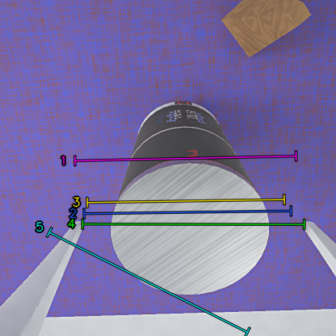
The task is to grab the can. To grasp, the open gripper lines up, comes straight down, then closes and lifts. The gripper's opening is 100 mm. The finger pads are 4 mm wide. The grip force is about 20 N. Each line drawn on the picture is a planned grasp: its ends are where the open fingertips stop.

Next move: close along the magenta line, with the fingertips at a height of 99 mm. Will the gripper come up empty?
Yes.
